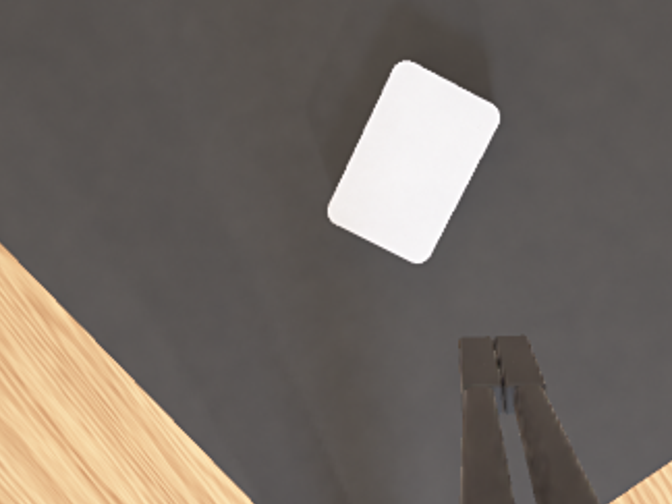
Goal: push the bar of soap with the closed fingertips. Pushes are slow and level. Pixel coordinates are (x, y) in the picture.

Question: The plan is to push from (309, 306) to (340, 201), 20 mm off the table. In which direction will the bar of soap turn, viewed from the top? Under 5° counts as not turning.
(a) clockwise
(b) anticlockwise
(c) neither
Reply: a
